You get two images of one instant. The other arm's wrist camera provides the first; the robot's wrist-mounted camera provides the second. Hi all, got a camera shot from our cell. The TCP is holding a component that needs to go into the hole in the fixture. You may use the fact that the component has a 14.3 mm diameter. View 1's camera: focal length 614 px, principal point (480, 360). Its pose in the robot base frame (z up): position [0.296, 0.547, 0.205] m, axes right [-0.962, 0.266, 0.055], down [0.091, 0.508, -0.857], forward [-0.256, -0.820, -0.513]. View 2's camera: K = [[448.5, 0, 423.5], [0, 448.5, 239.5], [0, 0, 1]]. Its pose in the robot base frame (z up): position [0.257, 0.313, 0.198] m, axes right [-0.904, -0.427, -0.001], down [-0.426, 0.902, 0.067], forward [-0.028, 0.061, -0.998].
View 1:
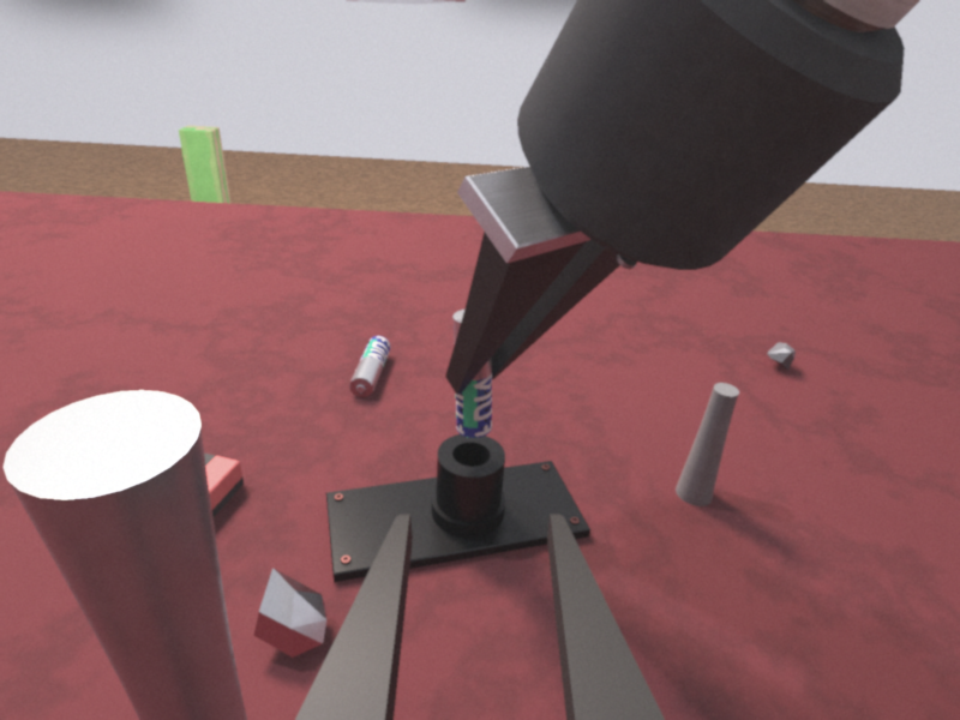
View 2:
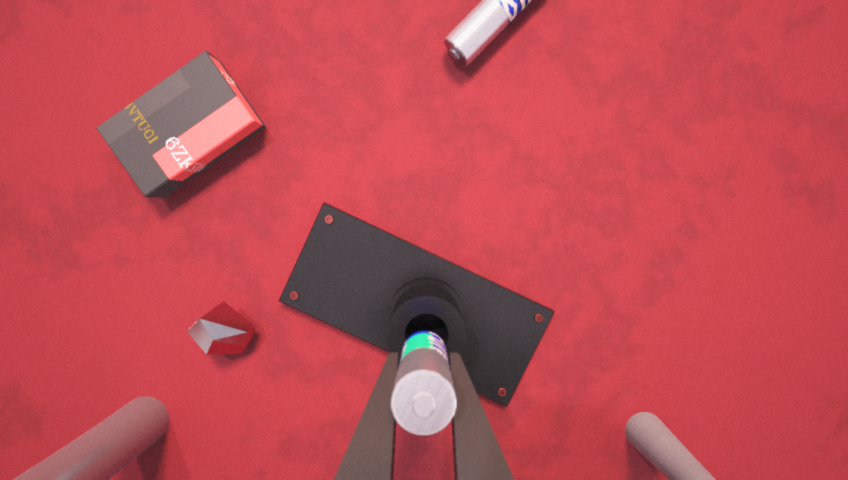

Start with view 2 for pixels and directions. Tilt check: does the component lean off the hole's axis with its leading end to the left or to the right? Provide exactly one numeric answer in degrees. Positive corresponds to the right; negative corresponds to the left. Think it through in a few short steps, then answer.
Leading end at (424, 352)
50 mm back along its center line: (423, 403)
If it were straight, that would be at (424, 424)
The difference has a component of 0.6 px to the left
At about 4.57 px/mm, that's 0.6 / 4.57 = 0.1 mm
Its back end leans asin(0.1 / 50) = 0° that way
=> 0
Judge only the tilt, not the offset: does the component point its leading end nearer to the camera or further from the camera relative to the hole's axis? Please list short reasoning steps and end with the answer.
If it were straight, the component would be seen about 18° from end-on
It's seen about 13° from end-on
Its back end leans 18 - 13 = 5° nearer to the camera, so its leading end points further from the camera
=> Further
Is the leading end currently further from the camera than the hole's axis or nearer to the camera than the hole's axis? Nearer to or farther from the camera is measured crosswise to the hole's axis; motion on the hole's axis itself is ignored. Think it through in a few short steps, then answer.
View 2: leading end at (424, 352), hole at (426, 335)
View 1: leading end at (474, 428), hole at (471, 454)
Let g be the gap along the axis, d the offset away from view 2's camera, and s the offset to the right in view 2
s ≈ -0.8 mm
In view 2 it looks 5.6 mm out along the axis: 0.27 g + 0.96 d + 0.01 s = 5.6
In view 1 it looks 10.3 mm out along the axis: 0.77 g - 0.47 d + 0.43 s = 10.3
Solving: g = 14.8 mm, d = 1.7 mm
=> Further
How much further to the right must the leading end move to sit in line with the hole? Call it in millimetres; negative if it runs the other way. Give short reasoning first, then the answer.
Leading end at (424, 352), hole at (426, 335)
Gap along the axis ≈ 14.8 mm
Pushed straight in, it lands at (424, 339)
Its miss has a component of 2.3 px to the left
Scale that way ≈ 2.75 px/mm
Offset = 2.3 / 2.75 = 0.8 mm
=> 0.8
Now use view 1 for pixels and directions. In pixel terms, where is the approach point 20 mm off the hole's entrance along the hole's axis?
(473, 415)
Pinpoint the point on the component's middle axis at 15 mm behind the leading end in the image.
(473, 396)
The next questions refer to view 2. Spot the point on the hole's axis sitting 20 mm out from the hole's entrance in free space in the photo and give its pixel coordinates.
(426, 352)
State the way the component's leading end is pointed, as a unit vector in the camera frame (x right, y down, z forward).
[0.00, 0.03, 1.00]
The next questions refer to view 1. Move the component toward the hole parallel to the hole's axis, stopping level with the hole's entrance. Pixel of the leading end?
(472, 456)
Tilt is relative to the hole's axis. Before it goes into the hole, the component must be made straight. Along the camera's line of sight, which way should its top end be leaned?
Toward the camera
